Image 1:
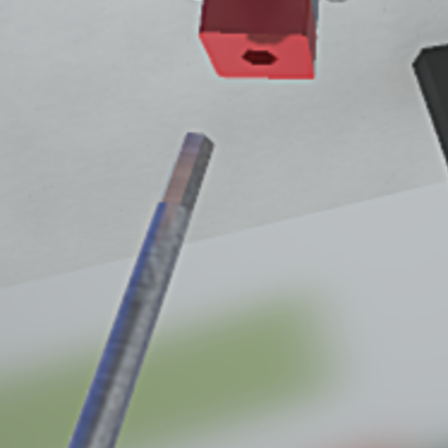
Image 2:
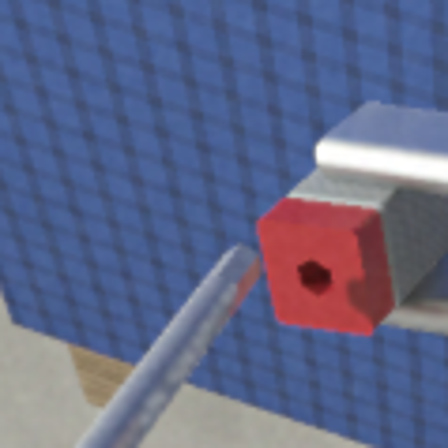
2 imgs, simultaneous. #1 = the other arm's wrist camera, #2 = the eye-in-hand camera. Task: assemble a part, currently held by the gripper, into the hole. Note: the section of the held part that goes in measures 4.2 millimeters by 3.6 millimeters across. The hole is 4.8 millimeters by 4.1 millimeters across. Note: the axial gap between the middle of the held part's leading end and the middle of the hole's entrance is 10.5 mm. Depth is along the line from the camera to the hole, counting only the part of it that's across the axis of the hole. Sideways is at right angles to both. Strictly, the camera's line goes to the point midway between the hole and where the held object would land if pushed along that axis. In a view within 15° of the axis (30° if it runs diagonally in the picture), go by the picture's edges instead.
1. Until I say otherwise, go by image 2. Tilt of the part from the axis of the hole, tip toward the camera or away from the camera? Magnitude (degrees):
15.9° away
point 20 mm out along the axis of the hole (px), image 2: [228, 363]
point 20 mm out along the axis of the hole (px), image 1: [245, 214]
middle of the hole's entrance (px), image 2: [315, 278]
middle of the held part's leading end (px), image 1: [199, 140]
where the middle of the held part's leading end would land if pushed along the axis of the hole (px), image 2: [290, 219]
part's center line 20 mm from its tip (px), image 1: [145, 292]
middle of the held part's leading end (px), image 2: [244, 261]
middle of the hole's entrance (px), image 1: [259, 57]
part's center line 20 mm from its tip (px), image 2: [192, 332]
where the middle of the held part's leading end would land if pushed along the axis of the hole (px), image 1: [208, 62]
